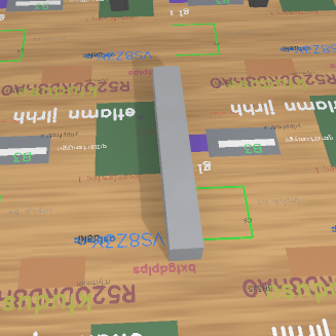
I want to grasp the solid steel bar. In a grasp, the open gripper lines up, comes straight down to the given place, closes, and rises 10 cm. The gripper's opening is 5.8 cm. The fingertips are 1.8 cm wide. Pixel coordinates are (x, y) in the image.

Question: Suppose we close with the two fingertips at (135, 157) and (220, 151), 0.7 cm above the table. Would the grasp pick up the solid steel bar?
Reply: Yes.
